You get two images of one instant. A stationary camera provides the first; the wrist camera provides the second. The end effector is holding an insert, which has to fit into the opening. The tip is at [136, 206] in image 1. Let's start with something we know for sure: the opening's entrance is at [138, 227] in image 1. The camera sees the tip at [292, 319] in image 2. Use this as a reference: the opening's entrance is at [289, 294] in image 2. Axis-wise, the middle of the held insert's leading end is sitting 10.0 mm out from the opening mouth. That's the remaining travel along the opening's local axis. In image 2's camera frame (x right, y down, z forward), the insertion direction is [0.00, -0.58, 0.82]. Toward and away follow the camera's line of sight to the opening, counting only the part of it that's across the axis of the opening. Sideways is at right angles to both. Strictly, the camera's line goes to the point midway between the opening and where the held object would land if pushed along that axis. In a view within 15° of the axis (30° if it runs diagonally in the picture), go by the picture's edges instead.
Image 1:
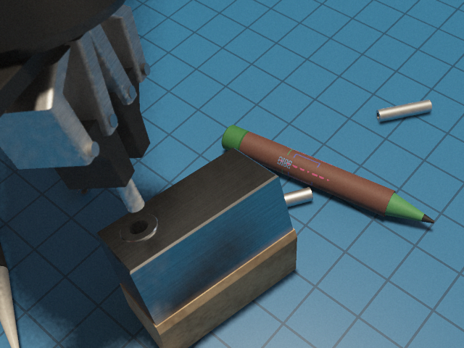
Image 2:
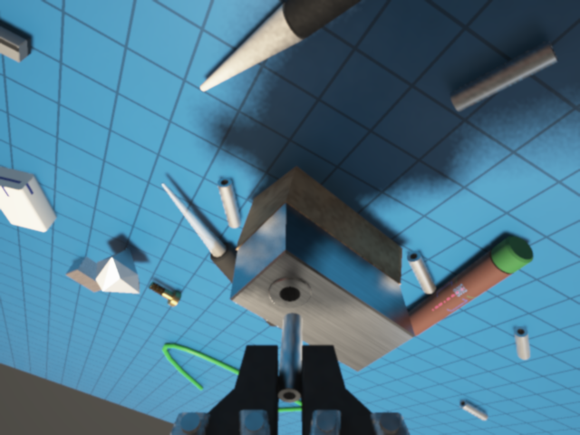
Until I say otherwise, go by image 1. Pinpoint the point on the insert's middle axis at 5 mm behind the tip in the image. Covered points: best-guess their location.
[130, 196]

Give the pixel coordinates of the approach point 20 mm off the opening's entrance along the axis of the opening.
[120, 188]

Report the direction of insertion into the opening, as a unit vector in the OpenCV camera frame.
[0.25, 0.77, 0.59]

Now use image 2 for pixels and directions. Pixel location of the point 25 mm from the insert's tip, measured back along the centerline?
[289, 383]

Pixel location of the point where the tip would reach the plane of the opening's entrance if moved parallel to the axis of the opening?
[292, 298]

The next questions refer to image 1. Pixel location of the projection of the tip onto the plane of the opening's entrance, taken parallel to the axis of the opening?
[144, 225]

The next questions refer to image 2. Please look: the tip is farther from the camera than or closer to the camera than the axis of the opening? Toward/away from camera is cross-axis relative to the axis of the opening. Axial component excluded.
farther

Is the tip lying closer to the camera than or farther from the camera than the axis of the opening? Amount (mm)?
farther, 2.4 mm

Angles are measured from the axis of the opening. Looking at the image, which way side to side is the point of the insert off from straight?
Right

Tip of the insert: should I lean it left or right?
Left.

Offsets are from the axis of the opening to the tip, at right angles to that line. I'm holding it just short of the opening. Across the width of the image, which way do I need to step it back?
To the left.

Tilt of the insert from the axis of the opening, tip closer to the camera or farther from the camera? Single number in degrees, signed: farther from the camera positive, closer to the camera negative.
+2
